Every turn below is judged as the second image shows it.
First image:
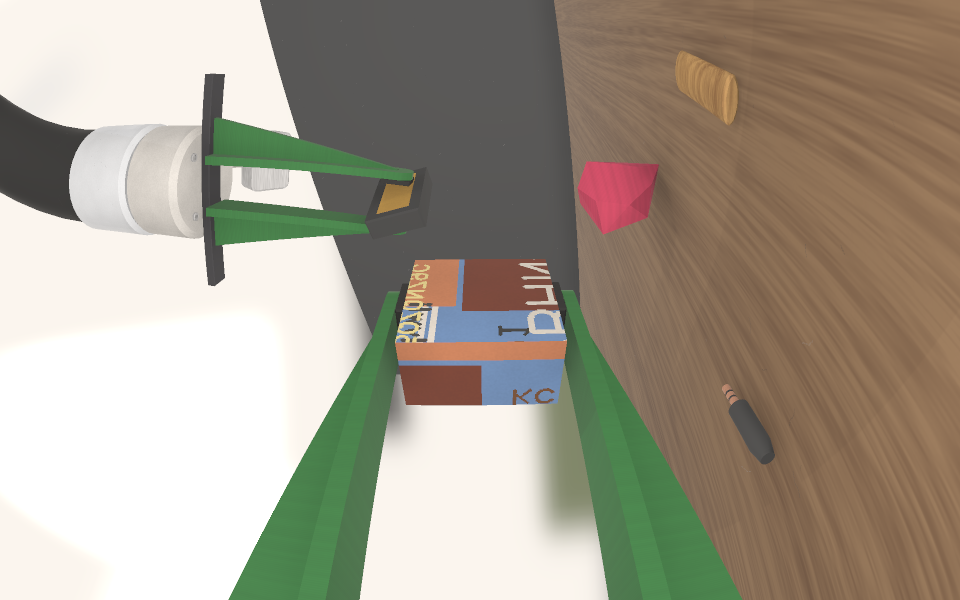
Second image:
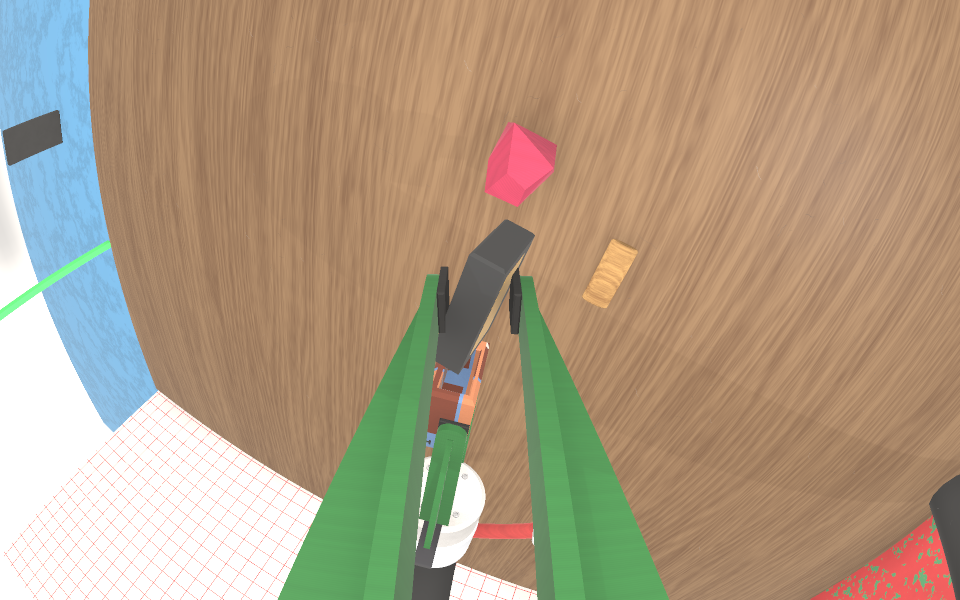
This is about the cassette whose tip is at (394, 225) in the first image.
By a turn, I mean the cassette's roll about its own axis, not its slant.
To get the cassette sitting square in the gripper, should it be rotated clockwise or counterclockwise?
counterclockwise
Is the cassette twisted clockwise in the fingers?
yes
